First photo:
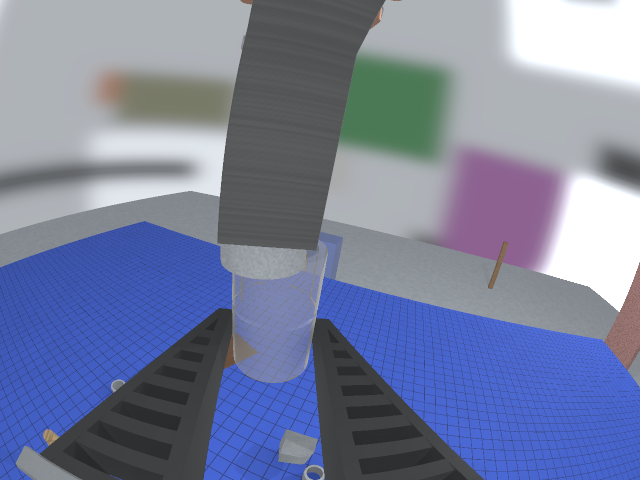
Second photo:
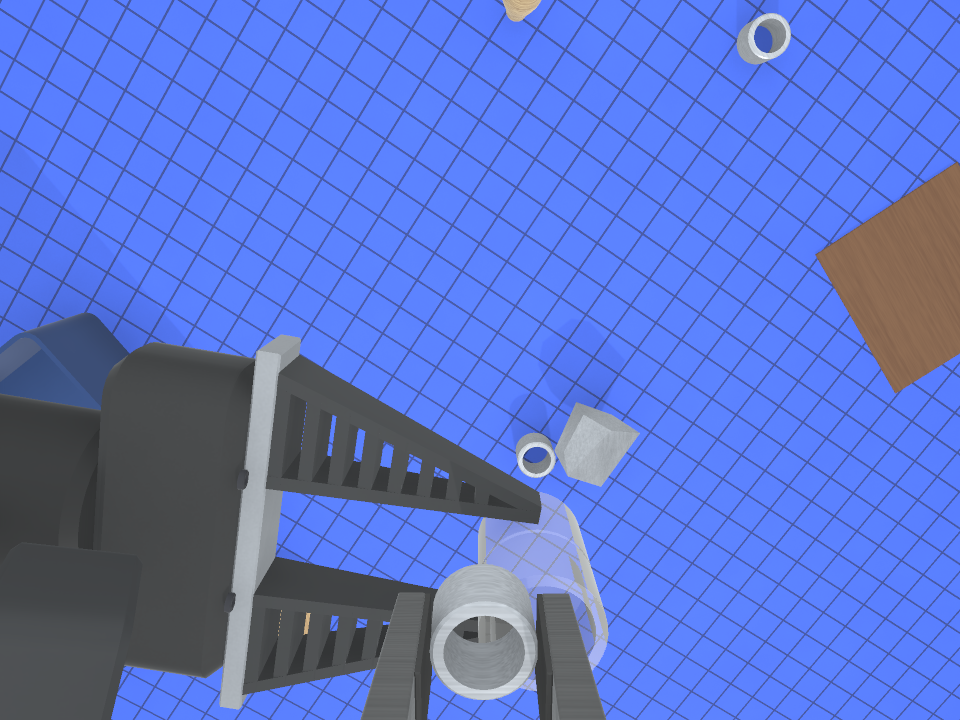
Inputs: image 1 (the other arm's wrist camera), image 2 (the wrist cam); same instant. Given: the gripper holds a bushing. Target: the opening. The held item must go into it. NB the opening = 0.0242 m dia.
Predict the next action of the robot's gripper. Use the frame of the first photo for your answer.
Swing the bushing's rear end 2° to the right, pivoting on its leading end. Move the bushing 4.7 mm to the right and 14.7 mm away from the viewer. Then push it straight in.
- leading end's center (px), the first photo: (263, 259)
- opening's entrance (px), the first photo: (281, 243)
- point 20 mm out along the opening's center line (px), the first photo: (288, 180)
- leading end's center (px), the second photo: (482, 609)
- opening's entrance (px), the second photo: (543, 634)
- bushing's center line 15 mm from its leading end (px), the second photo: (483, 647)
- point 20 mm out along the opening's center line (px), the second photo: (551, 691)
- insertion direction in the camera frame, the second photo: [0.00, -0.22, 0.97]
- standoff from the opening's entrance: 0.6 mm
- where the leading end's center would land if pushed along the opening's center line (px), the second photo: (482, 608)
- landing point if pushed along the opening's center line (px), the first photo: (262, 261)
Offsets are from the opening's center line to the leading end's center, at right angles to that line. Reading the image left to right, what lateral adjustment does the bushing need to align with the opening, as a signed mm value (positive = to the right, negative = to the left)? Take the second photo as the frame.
+13.4 mm
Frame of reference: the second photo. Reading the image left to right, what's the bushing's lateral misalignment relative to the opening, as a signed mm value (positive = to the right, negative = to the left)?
-13.4 mm
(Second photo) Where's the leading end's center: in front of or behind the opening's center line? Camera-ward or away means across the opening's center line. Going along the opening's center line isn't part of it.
in front
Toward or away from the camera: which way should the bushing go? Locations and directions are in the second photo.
Away from the camera
